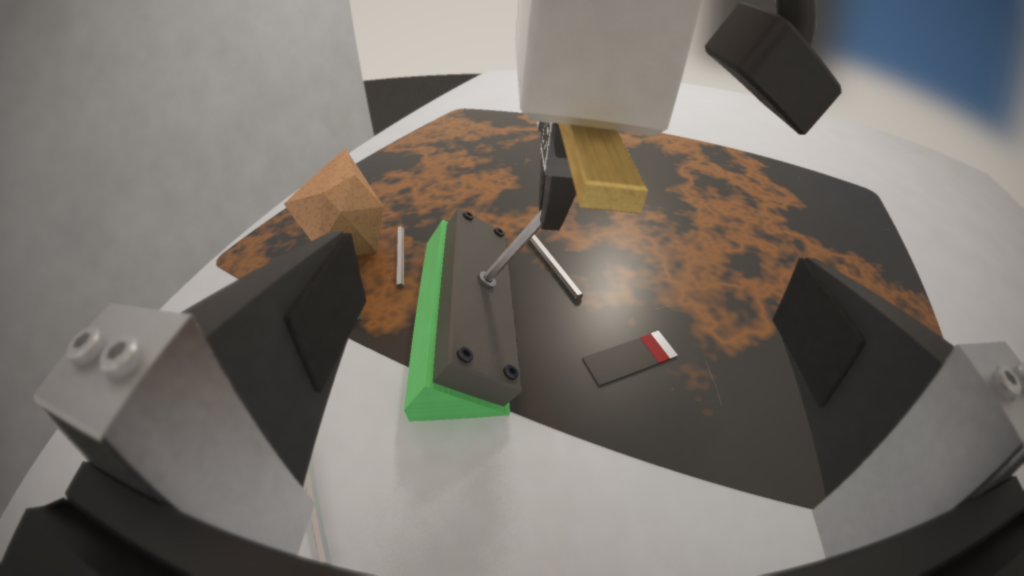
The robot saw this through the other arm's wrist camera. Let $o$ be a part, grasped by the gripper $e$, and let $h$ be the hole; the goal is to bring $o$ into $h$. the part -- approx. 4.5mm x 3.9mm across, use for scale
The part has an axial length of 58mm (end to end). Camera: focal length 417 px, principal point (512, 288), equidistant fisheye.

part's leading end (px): (488, 277)
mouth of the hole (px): (487, 278)
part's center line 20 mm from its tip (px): (514, 247)
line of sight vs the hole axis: 59°
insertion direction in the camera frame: [-0.57, 0.65, 0.50]
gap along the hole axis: 1.7 mm
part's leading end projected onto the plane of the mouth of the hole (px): (485, 280)
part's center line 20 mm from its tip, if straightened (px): (514, 244)
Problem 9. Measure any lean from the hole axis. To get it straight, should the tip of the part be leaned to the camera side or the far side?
Lean it 6° to the camera side.
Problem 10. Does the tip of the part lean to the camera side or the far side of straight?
It leans to the far side, by 6°.
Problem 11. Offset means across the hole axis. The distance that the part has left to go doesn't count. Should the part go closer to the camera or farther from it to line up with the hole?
Farther
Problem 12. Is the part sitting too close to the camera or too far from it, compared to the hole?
Too close
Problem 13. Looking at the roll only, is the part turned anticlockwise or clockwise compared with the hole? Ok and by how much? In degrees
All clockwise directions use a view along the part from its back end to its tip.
Hard to tell from this view: somewhere between 37° clockwise and 7° anticlockwise. I'd look again from closer, or from another side.
